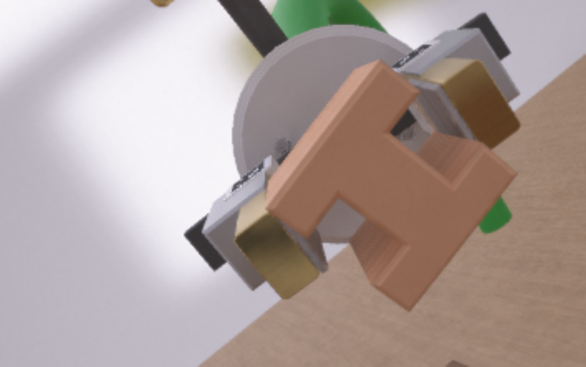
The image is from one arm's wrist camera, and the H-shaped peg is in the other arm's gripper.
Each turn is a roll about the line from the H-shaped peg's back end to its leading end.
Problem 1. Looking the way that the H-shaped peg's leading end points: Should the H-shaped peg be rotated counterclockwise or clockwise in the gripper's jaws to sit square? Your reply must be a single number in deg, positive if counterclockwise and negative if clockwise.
16
